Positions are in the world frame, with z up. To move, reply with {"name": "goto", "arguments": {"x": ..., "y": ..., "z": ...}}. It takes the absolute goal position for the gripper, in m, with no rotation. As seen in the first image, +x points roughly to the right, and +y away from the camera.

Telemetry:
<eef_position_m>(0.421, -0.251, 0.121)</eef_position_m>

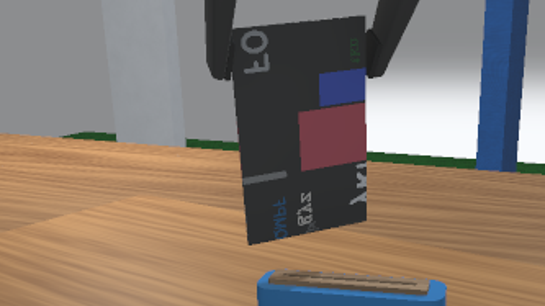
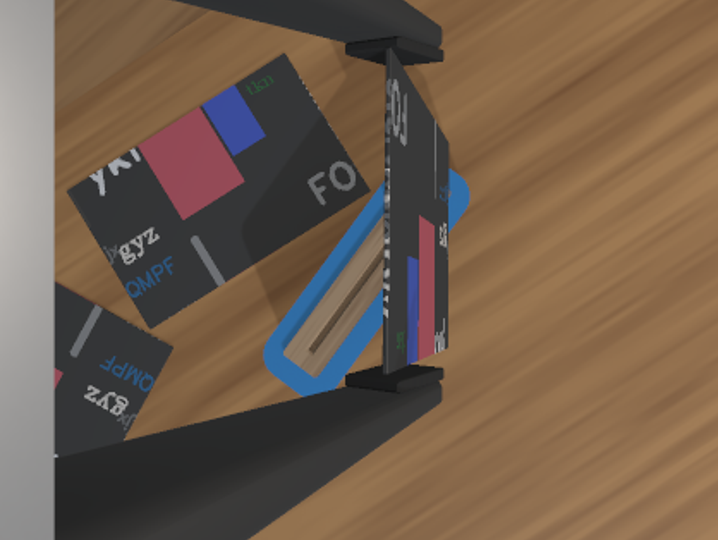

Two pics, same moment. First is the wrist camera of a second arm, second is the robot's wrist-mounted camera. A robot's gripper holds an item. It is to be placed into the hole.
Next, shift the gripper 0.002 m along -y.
{"name": "goto", "arguments": {"x": 0.421, "y": -0.253, "z": 0.121}}
